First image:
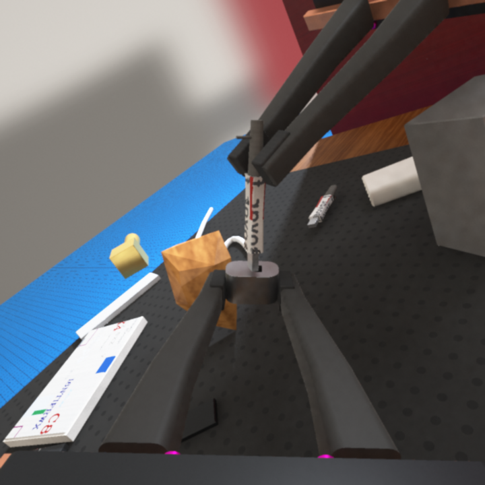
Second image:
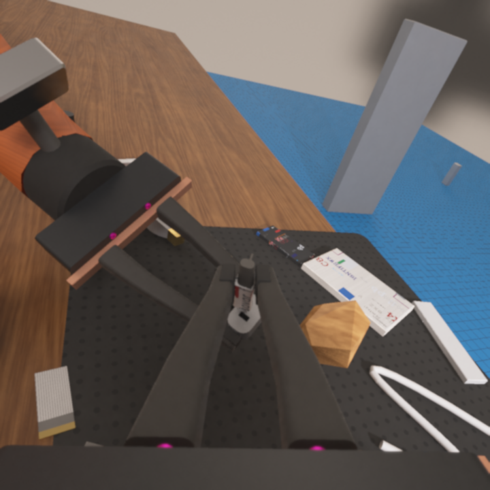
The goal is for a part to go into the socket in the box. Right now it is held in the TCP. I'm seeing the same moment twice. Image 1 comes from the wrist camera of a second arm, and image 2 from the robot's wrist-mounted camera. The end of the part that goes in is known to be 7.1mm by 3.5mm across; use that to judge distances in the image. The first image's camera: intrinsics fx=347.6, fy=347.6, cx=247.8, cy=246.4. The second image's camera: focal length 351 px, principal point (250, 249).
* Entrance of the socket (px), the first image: (258, 268)
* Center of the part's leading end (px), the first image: (252, 268)
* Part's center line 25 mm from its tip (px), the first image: (254, 221)
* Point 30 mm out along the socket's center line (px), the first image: (259, 213)
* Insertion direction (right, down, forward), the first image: [-0.01, 0.92, 0.40]
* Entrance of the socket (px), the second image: (244, 316)
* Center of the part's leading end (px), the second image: (242, 309)
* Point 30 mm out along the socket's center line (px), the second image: (244, 299)
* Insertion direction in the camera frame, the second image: [-0.03, 0.49, 0.87]
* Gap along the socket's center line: 2 mm
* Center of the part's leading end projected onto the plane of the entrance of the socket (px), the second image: (242, 310)
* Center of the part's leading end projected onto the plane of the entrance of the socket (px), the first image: (252, 271)

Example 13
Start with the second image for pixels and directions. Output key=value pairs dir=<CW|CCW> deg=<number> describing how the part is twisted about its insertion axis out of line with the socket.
dir=CCW deg=20.2

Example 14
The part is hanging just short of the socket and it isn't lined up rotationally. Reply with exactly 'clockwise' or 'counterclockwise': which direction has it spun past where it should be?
counterclockwise

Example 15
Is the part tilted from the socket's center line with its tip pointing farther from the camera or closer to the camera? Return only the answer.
Farther

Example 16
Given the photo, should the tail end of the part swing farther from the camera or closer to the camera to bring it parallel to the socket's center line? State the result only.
Farther

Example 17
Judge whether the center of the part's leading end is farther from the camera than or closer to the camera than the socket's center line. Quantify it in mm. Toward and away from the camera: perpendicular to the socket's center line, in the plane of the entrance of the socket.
4 mm farther

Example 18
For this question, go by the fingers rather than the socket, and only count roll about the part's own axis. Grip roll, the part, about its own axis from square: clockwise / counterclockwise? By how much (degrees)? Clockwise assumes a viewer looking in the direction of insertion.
17.1° clockwise

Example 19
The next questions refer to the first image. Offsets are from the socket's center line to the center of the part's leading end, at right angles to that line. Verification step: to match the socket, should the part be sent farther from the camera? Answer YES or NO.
YES

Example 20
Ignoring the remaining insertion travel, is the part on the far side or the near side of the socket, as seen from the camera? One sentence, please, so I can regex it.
It is on the near side.
